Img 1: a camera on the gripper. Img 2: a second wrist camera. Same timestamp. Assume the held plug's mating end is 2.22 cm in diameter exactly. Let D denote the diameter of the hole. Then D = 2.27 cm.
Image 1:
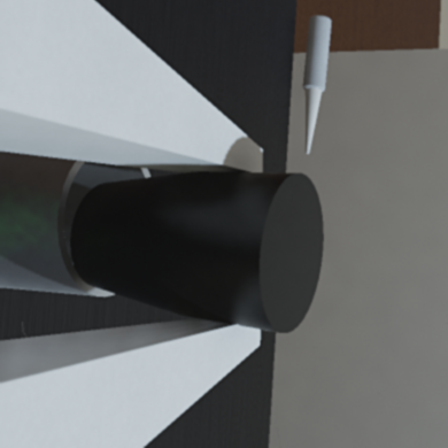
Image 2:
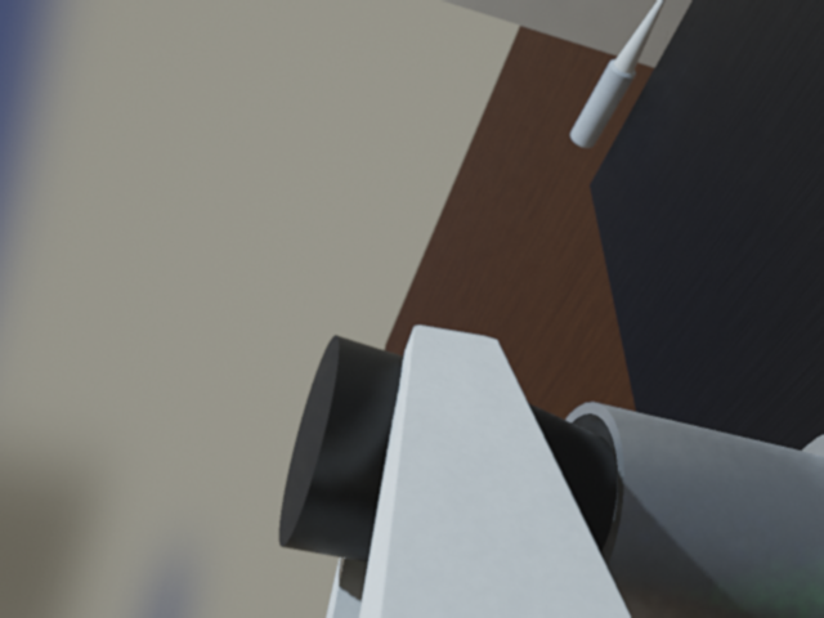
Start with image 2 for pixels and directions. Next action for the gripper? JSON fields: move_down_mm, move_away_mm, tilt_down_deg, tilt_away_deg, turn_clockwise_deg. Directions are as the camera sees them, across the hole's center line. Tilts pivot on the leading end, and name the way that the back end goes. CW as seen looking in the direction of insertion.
{"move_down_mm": 0.2, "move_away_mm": 3.3, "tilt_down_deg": 2, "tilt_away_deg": 1, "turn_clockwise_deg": 0}

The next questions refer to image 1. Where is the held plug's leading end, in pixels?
x=105, y=234

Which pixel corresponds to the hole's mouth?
x=111, y=218

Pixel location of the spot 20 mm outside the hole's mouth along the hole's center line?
x=219, y=223

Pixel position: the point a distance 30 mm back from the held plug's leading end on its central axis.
x=275, y=250

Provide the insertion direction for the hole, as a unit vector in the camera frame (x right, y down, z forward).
[-0.94, -0.02, 0.33]

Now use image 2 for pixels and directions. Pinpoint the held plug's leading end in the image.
x=581, y=505

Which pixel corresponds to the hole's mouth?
x=573, y=506

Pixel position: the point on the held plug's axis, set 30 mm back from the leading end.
x=334, y=444

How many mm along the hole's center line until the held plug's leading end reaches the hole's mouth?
0 mm

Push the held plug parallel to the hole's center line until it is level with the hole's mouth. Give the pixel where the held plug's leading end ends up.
x=584, y=506

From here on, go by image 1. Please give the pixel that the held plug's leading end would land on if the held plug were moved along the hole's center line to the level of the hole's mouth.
x=103, y=234

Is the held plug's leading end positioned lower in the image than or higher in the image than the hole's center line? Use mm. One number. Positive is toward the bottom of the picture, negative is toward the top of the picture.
+3

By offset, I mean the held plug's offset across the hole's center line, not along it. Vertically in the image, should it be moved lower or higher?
Higher
